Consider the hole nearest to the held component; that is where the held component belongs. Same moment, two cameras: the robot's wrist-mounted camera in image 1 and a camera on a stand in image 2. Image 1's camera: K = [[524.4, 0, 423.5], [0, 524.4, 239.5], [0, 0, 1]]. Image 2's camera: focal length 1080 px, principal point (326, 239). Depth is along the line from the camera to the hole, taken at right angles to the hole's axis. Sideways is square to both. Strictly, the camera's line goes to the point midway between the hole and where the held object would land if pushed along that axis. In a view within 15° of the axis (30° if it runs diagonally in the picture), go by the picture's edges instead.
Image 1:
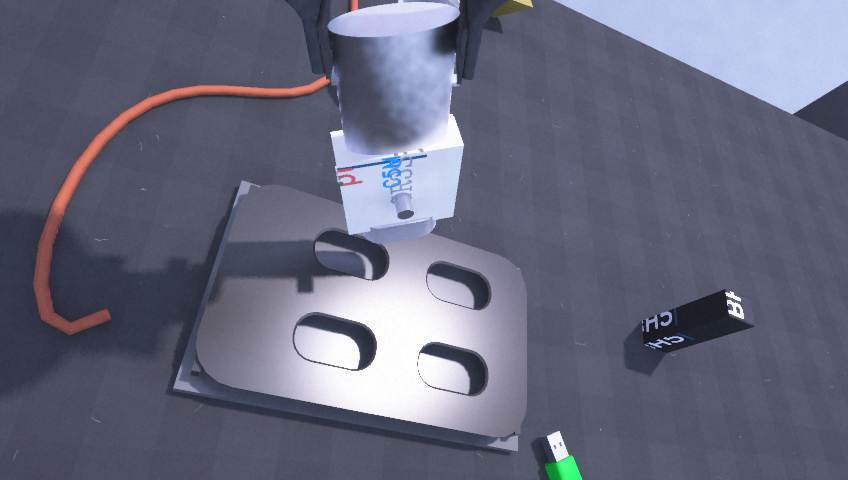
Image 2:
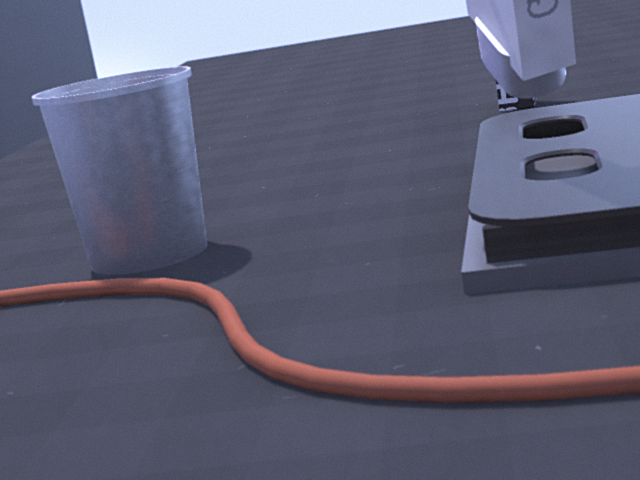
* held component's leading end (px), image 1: (398, 224)
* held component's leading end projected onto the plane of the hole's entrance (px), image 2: (533, 158)
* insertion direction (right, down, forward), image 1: [-0.42, 0.41, 0.81]
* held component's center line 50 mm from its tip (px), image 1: (397, 147)
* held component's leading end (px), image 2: (522, 69)
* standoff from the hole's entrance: 24.9 mm
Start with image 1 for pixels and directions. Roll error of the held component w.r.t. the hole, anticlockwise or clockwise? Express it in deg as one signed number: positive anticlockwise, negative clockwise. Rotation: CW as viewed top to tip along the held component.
18
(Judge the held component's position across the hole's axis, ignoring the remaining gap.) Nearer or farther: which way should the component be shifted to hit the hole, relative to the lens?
Nearer
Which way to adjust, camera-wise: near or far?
Near.
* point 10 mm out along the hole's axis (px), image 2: (556, 127)
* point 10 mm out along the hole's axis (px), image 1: (359, 244)
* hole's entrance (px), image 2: (560, 163)
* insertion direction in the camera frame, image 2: [0.16, 0.95, 0.26]
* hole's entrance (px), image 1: (352, 253)
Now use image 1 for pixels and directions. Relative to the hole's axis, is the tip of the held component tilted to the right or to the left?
right
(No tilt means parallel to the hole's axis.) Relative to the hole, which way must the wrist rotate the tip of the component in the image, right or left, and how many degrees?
Left, 21 degrees
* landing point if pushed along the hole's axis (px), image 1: (377, 247)
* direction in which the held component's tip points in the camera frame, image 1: [-0.03, 0.50, 0.87]
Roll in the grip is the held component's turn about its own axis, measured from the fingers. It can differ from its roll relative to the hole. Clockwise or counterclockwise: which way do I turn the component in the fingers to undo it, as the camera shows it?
clockwise
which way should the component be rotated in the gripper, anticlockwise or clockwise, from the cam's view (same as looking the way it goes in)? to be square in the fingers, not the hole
clockwise
